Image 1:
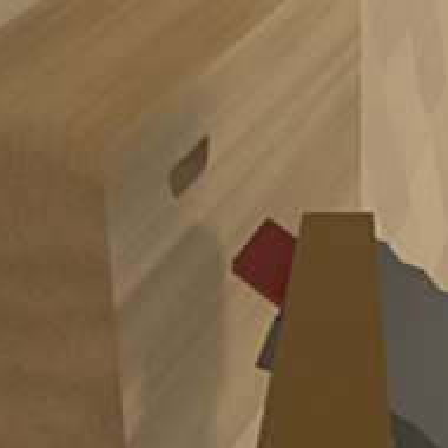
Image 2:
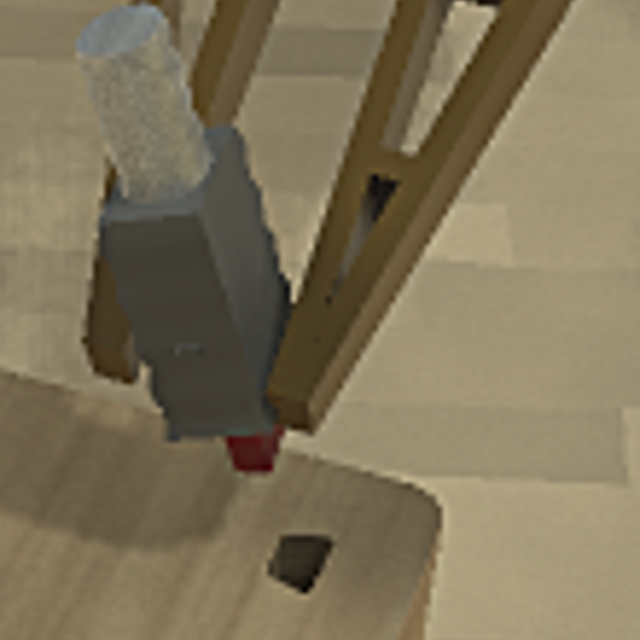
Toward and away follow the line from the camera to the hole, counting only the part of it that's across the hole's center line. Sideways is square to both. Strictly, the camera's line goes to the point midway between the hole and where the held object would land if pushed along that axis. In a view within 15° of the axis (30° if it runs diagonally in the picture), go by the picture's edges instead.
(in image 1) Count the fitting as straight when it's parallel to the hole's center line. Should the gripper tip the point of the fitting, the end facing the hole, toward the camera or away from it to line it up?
Away from it
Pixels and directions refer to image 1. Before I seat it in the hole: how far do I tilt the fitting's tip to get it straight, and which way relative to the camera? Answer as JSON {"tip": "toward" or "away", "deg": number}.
{"tip": "away", "deg": 16}
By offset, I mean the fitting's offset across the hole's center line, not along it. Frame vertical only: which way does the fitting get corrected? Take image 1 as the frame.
Toward the top
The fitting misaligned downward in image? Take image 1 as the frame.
Yes
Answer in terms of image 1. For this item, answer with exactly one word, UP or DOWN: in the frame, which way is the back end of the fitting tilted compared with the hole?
DOWN
